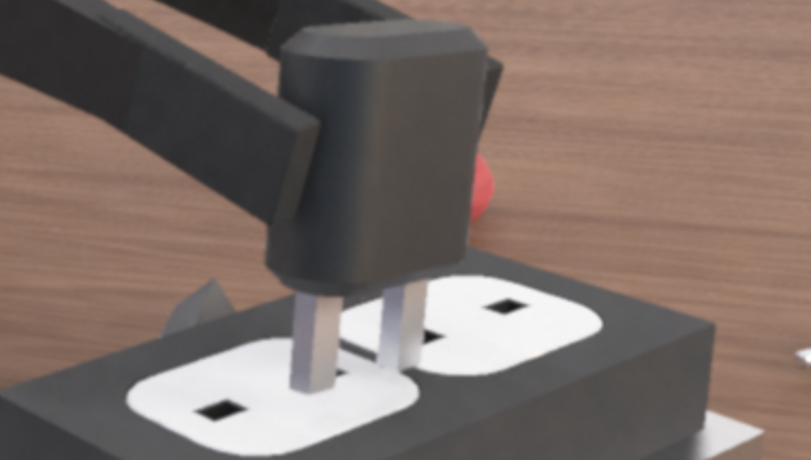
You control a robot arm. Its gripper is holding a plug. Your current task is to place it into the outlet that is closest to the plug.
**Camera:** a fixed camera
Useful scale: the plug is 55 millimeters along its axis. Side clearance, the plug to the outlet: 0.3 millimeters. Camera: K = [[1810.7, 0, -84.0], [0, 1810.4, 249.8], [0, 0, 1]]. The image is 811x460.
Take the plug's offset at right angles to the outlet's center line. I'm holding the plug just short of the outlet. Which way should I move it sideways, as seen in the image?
Left.
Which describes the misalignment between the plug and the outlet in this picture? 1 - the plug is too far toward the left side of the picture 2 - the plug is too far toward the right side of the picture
2
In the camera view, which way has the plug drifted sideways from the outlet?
To the right
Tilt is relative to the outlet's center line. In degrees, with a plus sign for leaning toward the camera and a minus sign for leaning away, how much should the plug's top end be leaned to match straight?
+7°
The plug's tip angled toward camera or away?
toward
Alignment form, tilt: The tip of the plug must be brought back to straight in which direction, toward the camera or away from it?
The tip must be brought back 7° away from the camera.
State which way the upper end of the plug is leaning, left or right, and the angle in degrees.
Right, 3 degrees
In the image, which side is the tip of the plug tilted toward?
Left
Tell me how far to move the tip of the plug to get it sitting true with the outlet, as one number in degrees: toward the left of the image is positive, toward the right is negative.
-3°
